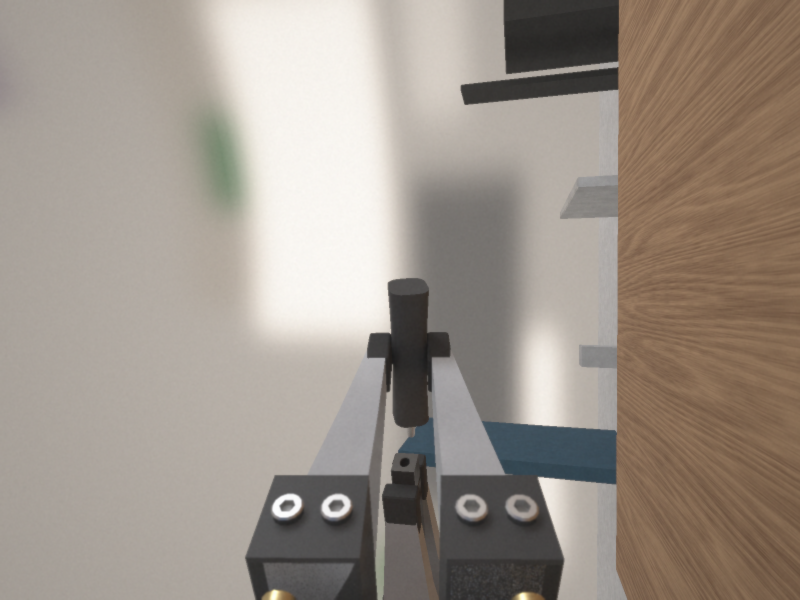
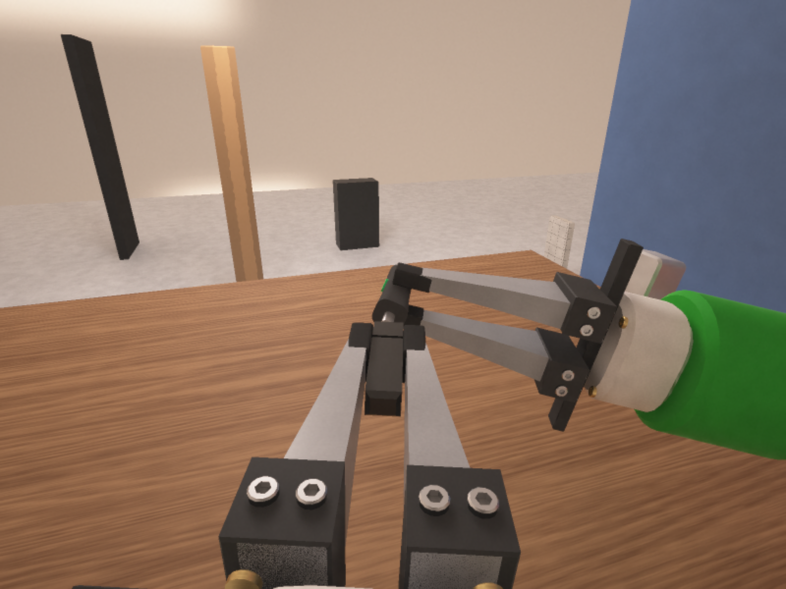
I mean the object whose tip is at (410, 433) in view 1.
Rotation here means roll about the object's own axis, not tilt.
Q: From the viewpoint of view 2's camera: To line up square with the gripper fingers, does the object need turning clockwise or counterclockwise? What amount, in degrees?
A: counterclockwise, 11°

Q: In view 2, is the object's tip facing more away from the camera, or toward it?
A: toward
